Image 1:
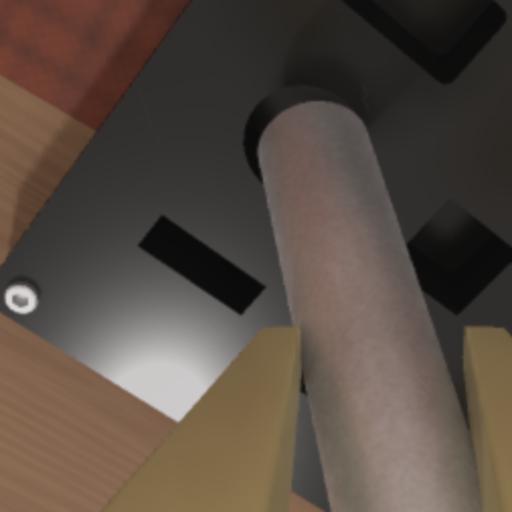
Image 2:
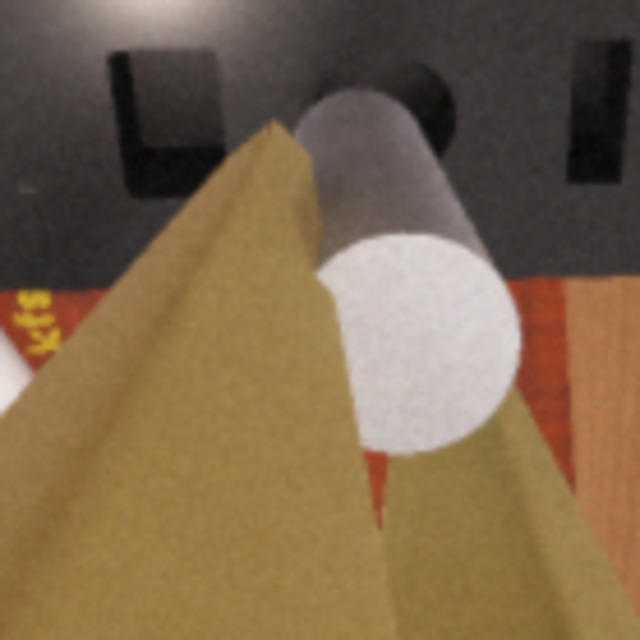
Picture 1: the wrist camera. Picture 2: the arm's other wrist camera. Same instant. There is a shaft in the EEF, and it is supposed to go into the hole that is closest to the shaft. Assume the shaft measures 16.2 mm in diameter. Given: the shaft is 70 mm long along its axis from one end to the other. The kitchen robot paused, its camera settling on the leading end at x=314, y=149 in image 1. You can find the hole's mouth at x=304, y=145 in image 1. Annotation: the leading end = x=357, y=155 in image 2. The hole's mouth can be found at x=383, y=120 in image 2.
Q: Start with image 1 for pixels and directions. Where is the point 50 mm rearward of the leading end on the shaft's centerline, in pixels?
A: x=385, y=411
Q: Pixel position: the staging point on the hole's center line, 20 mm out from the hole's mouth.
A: x=295, y=199
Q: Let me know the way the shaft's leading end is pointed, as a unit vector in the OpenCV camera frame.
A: [-0.20, -0.71, 0.67]
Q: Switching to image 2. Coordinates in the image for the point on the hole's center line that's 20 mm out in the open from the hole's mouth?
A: x=387, y=200
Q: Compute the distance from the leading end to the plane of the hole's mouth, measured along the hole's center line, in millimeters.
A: 9 mm
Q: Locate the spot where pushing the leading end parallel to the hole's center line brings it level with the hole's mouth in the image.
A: x=357, y=122
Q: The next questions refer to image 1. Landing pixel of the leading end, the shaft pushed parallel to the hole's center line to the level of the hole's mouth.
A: x=317, y=128
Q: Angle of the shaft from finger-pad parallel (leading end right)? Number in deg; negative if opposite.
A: -12
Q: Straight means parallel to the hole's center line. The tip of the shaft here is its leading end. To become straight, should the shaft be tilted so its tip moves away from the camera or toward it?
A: It should be tilted so its tip moves away from the camera.
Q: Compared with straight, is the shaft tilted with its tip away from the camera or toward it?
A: It's tilted with its tip toward the camera.
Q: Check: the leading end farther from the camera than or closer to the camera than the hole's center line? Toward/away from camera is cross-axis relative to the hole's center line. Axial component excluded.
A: closer
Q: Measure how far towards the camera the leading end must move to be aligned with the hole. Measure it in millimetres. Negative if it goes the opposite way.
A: -3
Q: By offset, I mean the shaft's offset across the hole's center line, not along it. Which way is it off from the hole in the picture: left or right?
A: Right
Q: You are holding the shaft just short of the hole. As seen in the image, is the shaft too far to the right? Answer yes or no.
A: Yes
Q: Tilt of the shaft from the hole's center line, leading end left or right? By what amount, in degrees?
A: left, 14°
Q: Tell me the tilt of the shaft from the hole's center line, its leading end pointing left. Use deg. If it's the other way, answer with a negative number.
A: 14
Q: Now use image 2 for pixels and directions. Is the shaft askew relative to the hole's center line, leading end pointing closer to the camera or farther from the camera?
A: farther
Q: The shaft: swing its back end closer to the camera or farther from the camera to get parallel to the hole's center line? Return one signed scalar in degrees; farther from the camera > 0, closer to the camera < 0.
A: 18
